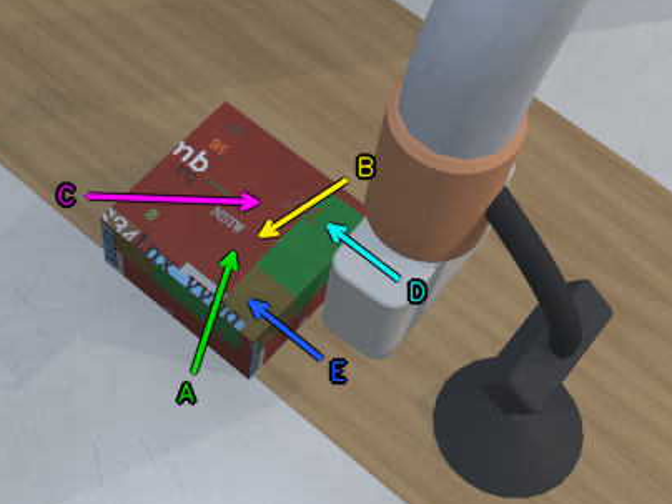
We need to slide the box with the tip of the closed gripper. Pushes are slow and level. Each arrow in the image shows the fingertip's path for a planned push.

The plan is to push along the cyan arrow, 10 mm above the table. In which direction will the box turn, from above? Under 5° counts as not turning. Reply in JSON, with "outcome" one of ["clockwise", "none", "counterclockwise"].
{"outcome": "counterclockwise"}

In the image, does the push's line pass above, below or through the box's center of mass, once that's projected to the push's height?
Above it

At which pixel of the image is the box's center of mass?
[237, 238]

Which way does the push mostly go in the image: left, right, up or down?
left
